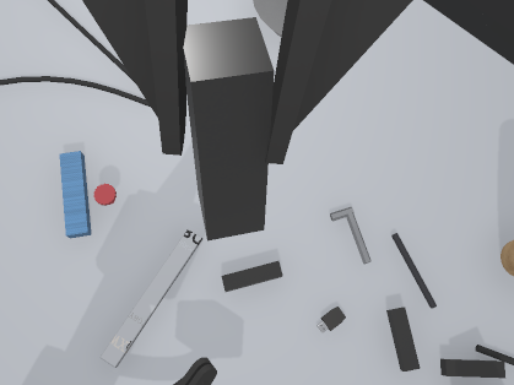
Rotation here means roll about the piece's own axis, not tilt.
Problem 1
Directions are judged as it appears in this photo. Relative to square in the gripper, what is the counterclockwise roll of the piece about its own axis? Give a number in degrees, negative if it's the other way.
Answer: +15

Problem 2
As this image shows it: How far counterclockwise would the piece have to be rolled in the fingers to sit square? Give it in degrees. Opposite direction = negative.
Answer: -15
